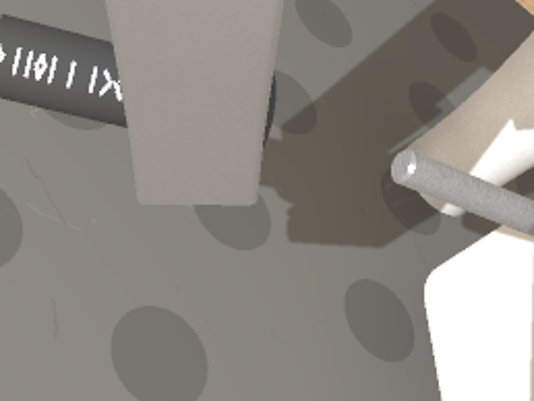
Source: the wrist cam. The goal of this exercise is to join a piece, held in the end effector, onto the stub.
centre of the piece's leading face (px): [255, 119]
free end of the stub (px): [400, 164]
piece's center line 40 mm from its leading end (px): [23, 61]
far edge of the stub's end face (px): [392, 161]
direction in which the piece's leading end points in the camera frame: [0.93, 0.21, 0.29]

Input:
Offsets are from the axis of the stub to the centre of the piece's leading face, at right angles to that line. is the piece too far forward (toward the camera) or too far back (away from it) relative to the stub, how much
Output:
too far back, 1 mm

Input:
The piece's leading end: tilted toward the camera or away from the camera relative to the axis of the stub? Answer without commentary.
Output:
toward

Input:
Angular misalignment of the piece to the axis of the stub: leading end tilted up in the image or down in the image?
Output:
up

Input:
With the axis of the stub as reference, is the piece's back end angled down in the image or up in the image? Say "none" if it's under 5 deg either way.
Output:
down
